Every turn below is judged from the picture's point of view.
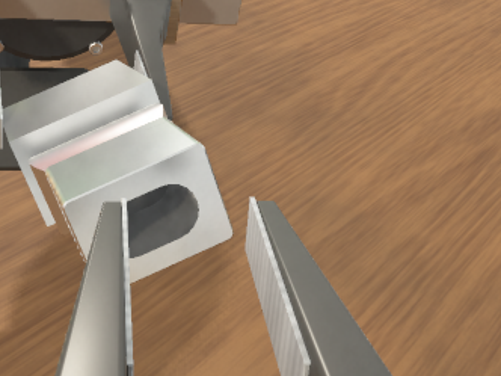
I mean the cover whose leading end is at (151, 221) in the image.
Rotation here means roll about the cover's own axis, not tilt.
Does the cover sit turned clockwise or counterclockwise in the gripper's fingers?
Counterclockwise

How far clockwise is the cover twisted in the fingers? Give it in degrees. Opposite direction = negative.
-24
